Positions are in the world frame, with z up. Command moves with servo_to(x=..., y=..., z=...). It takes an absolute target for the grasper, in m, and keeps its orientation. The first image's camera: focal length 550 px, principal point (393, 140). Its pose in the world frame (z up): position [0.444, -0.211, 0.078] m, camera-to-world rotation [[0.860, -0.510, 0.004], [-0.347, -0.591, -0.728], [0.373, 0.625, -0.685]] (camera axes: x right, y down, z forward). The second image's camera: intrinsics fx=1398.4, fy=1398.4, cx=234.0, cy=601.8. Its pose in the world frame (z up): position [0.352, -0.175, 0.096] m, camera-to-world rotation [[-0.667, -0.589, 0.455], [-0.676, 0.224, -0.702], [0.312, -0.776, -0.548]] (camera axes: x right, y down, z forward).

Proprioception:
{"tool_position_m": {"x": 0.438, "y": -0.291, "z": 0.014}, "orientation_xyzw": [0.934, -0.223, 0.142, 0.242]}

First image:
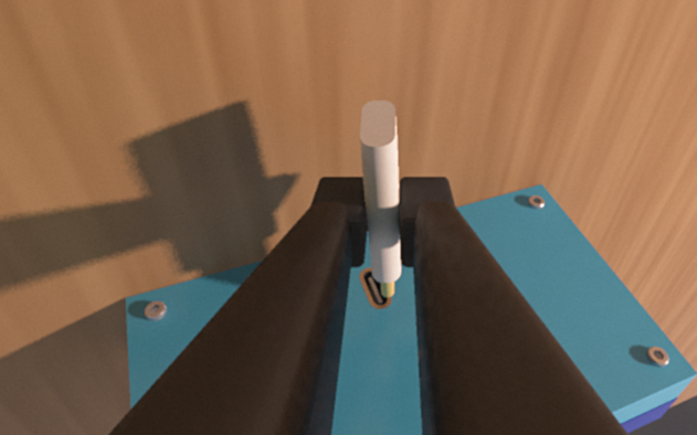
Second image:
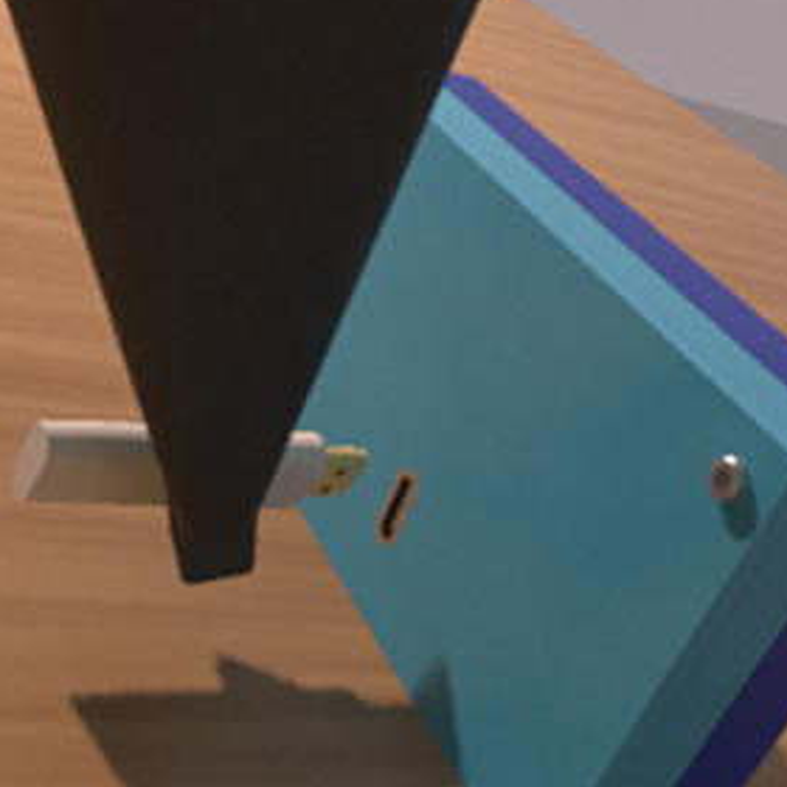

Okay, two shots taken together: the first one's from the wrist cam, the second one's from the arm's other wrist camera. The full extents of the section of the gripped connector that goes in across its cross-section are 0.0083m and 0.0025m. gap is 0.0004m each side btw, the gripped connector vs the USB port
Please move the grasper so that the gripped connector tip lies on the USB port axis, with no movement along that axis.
servo_to(x=0.437, y=-0.291, z=0.010)
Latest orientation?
[0.934, -0.223, 0.142, 0.242]
